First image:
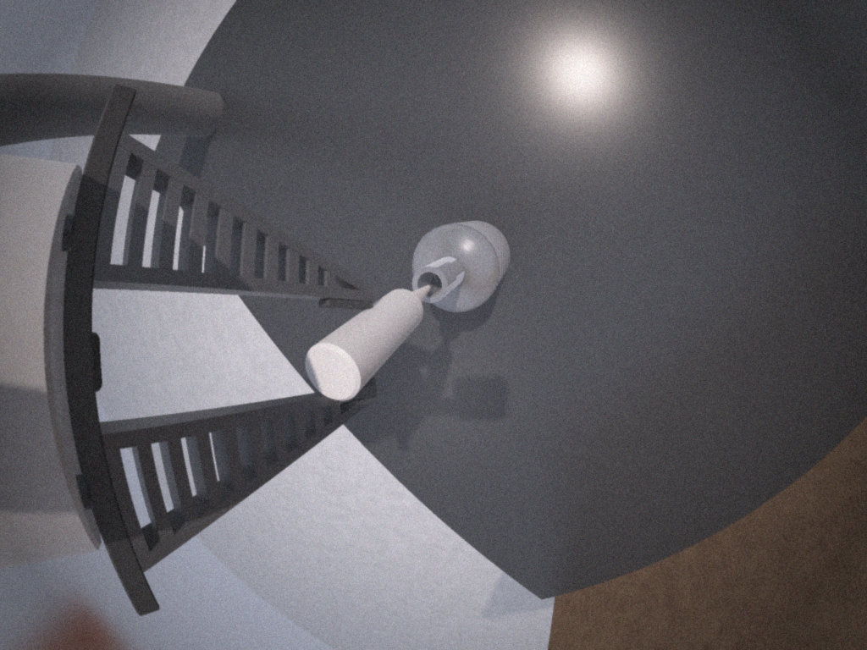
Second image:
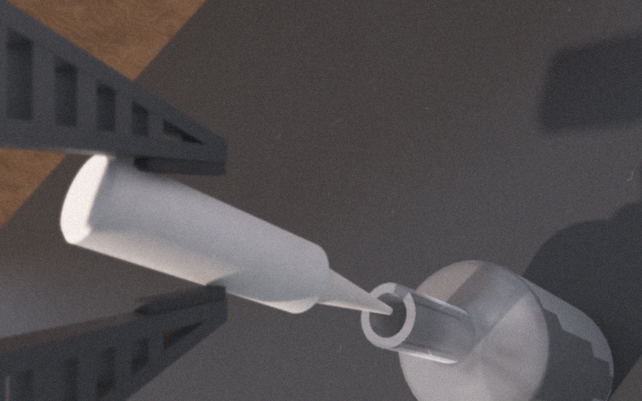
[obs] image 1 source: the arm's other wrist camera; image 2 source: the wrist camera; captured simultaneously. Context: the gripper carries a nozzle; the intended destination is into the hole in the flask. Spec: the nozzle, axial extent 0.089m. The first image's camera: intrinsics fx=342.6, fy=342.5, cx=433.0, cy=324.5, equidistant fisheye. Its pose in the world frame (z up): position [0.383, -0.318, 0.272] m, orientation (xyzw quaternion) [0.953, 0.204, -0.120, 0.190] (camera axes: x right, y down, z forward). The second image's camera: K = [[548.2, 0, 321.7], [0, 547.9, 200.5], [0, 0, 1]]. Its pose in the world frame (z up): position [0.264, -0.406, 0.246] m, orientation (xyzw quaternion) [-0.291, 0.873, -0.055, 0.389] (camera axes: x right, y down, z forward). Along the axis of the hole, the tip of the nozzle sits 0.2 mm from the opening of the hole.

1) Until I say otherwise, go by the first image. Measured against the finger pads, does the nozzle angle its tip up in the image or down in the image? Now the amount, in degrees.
Up, 21°
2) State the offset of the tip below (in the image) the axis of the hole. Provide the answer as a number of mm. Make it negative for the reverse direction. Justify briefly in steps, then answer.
Tip at [428, 287], hole at [429, 284]
Gap along the axis ≈ 0.2 mm
Pushed straight in, it lands at [428, 287]
Its miss has a component of 2.5 px down in the image
Scale that way ≈ 2.02 px/mm
Offset = 2.5 / 2.02 = 1.2 mm
Answer: 1.2
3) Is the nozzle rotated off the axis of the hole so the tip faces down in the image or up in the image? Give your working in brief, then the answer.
Tip at [428, 287]
50 mm back along its center line: [388, 322]
If it were straight, that would be at [382, 317]
The difference has a component of 4.2 px down in the image
At about 2.7 px/mm, that's 4.2 / 2.7 = 1.6 mm
Its back end leans asin(1.6 / 50) = 2° that way, so its tip points up in the image
Answer: Up
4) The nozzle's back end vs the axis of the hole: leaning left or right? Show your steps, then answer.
Tip at [428, 287]
50 mm back along its center line: [388, 322]
If it were straight, that would be at [382, 317]
The difference has a component of 4.9 px right
At about 2.57 px/mm, that's 4.9 / 2.57 = 1.9 mm
Its back end leans asin(1.9 / 50) = 2° that way, so its tip points left
Answer: Right
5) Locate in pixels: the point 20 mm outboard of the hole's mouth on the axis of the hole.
[414, 294]
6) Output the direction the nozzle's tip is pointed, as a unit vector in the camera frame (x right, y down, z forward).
[0.27, -0.35, 0.90]
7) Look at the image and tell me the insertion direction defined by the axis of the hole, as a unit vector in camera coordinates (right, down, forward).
[0.31, -0.31, 0.90]
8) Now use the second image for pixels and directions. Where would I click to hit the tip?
[389, 311]
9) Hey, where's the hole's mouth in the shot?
[387, 314]
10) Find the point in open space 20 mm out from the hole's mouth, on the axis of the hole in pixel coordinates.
[342, 300]
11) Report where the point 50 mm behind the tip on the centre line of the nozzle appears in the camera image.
[255, 259]
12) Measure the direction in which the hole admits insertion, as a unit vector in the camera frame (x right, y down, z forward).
[0.65, 0.32, 0.69]
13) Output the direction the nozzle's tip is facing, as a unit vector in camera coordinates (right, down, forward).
[0.66, 0.35, 0.66]
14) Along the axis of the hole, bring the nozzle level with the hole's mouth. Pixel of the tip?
[390, 311]
